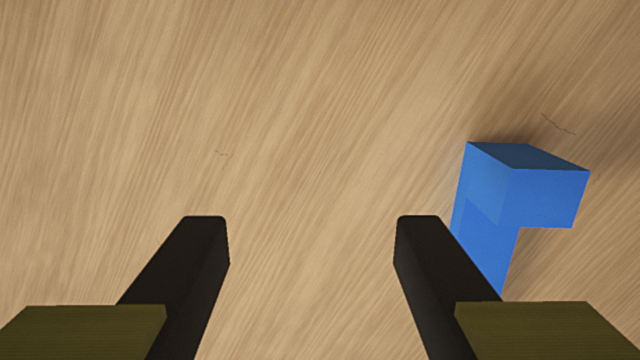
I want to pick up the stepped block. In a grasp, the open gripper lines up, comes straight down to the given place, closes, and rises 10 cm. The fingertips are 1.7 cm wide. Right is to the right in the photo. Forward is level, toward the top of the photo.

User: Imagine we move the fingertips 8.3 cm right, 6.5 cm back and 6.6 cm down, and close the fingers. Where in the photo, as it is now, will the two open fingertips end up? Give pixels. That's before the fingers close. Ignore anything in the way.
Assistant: (426, 279) and (510, 278)

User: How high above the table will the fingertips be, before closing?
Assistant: 0.4 cm

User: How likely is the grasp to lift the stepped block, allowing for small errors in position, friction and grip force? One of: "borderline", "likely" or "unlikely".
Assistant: likely
